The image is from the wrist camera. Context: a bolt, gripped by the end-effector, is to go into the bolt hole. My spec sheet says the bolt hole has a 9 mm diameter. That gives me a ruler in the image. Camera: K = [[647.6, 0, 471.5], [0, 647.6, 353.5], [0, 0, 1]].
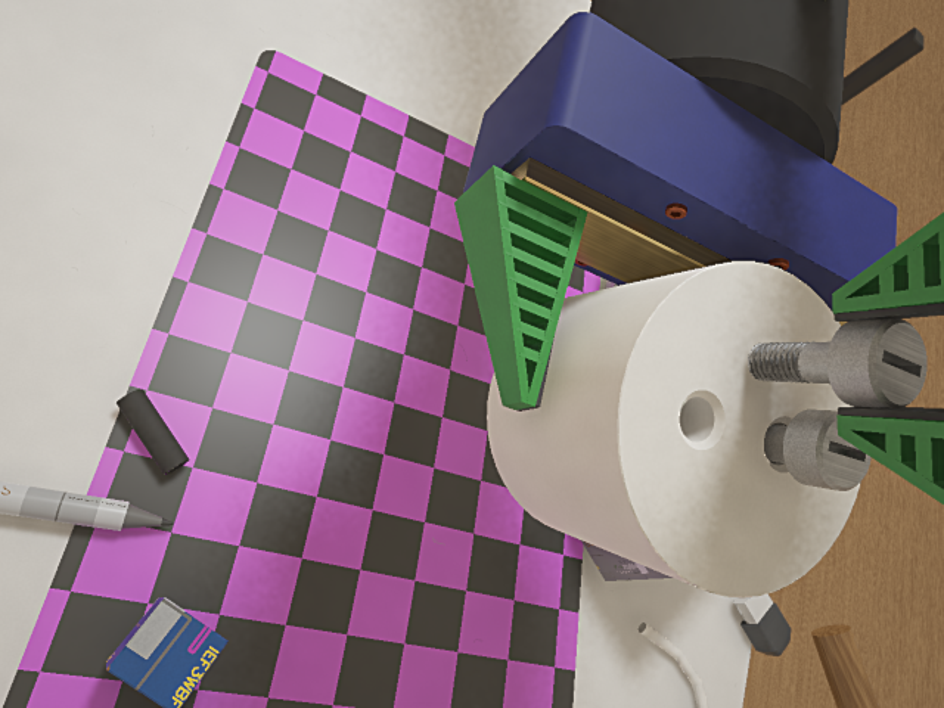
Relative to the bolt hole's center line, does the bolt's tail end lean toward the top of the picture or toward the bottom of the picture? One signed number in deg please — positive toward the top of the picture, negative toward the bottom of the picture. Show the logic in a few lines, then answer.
Tip at (760, 361)
20 mm back along its center line: (853, 363)
If it were straight, that would be at (851, 359)
The difference has a component of 3.9 px toward the bottom of the picture
At about 5.63 px/mm, that's 3.9 / 5.63 = 0.7 mm
Its tail end leans asin(0.7 / 20) = 2° that way, so its tip points toward the top of the picture
So: -2

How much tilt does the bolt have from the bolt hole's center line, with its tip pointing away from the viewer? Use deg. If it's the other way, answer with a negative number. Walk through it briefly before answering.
Tip at (760, 361)
20 mm back along its center line: (853, 363)
If it were straight, that would be at (851, 359)
The difference has a component of 1.8 px away from the viewer
At about 3.84 px/mm, that's 1.8 / 3.84 = 0.5 mm
Its tail end leans asin(0.5 / 20) = 1° that way, so its tip points toward the viewer
So: -1

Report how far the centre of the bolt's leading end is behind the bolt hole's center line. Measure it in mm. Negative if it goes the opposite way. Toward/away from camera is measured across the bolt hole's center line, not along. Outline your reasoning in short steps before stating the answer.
Tip at (760, 361), bolt hole at (702, 419)
Gap along the axis ≈ 0.3 mm
Pushed straight in, it lands at (759, 361)
Its miss has a component of 56.8 px away from the viewer
Scale that way ≈ 3.76 px/mm
Offset = 56.8 / 3.76 = 15.1 mm
So: 15.1

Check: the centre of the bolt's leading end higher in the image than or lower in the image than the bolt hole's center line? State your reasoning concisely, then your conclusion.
Tip at (760, 361), bolt hole at (702, 419)
Gap along the axis ≈ 0.3 mm
Pushed straight in, it lands at (759, 361)
Its miss has a component of 59.2 px toward the top of the picture
Scale that way ≈ 4.98 px/mm
Offset = 59.2 / 4.98 = 11.9 mm
So: higher
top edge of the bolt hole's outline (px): (702, 397)
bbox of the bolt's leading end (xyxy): [747, 343, 773, 380]
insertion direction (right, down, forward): [-0.40, 0.03, 0.92]
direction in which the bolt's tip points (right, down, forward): [-0.42, 0.00, 0.91]
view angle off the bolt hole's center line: 43°
